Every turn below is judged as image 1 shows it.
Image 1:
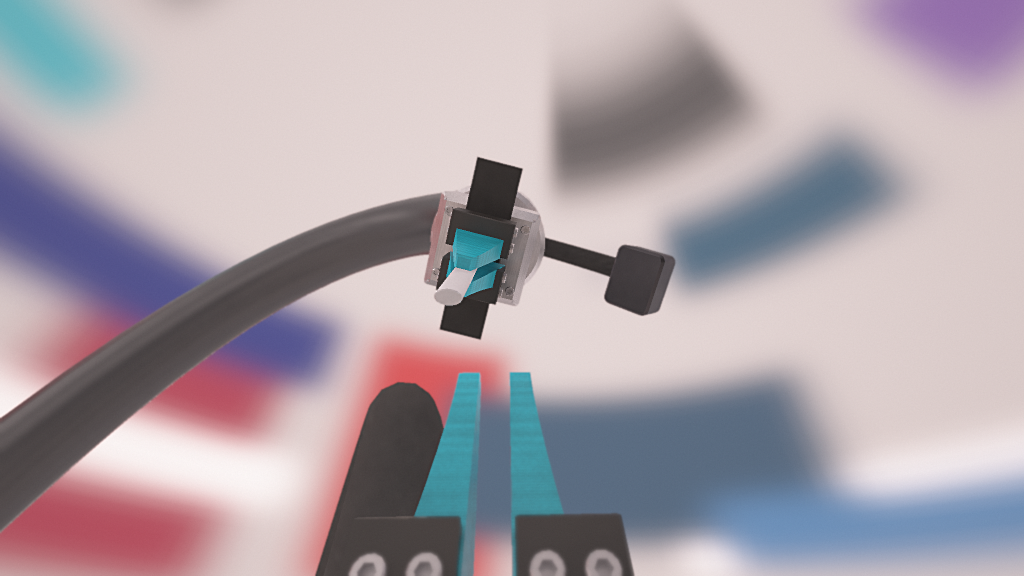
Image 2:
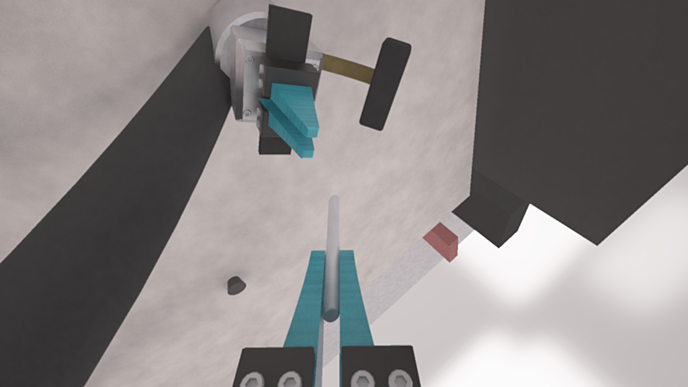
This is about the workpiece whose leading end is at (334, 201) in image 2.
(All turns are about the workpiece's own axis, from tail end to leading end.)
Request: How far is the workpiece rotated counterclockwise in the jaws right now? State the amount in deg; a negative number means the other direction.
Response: 10
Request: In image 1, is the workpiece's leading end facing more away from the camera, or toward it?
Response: toward
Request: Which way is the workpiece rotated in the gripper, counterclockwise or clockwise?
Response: counterclockwise
